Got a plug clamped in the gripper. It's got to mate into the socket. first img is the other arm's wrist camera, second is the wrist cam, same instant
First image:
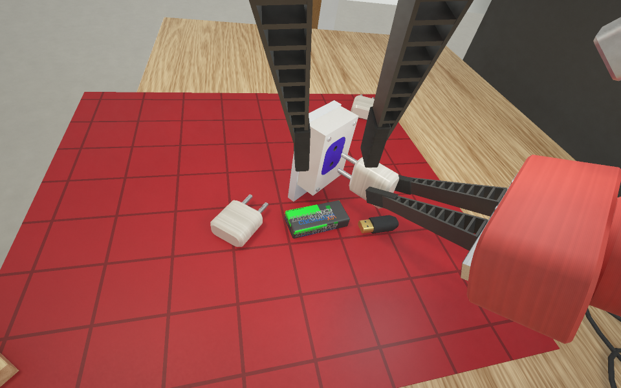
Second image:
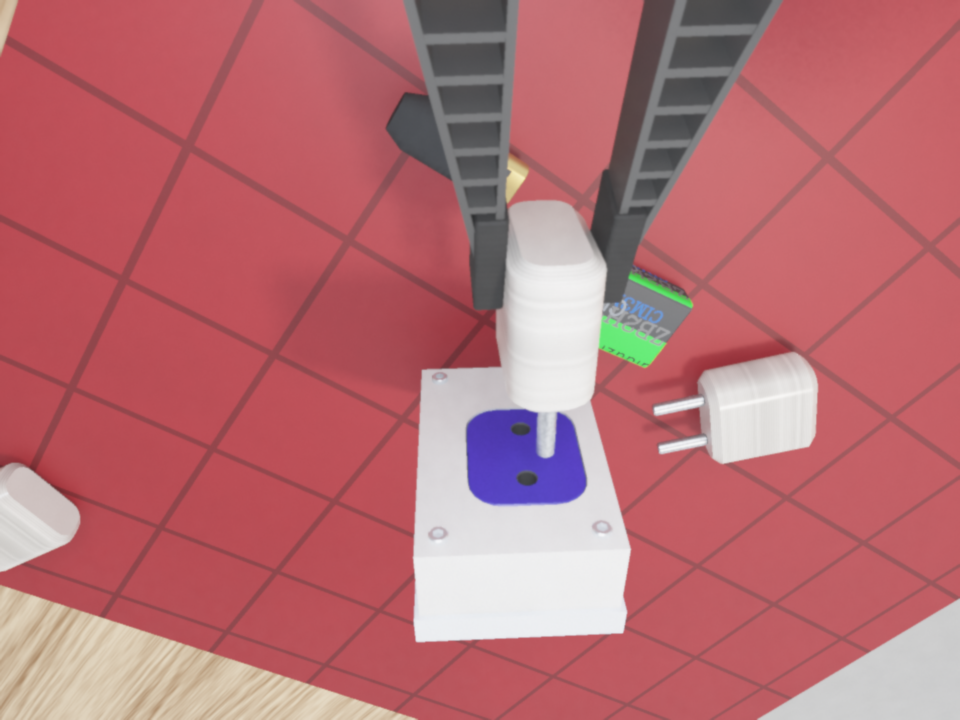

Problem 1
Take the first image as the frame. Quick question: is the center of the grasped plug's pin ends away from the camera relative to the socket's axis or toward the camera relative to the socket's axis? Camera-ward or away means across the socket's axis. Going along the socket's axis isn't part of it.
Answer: Toward
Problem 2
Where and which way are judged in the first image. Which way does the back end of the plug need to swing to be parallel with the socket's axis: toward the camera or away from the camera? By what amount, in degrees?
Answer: Away, 1 degree
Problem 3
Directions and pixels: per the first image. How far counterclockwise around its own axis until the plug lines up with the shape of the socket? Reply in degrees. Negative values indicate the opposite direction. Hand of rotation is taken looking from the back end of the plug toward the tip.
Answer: -2
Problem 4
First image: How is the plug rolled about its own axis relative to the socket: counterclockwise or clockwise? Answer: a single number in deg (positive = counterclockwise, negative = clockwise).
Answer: 2
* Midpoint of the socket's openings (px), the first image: [333, 156]
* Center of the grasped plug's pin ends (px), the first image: [340, 162]
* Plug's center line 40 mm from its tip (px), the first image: [376, 184]
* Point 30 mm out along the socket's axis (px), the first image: [359, 173]
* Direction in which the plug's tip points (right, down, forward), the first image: [-0.75, -0.53, 0.40]
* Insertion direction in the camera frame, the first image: [-0.74, -0.54, 0.39]
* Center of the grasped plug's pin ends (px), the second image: [539, 426]
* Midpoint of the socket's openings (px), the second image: [523, 452]
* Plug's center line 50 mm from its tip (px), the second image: [548, 249]
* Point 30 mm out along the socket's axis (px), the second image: [526, 359]
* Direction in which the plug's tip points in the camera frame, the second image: [0.01, 0.81, 0.59]
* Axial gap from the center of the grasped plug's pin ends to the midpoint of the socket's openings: 10.1 mm
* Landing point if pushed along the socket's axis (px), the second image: [537, 456]
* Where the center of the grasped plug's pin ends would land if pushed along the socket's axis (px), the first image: [331, 156]
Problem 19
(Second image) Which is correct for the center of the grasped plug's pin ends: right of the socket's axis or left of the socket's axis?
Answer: Right
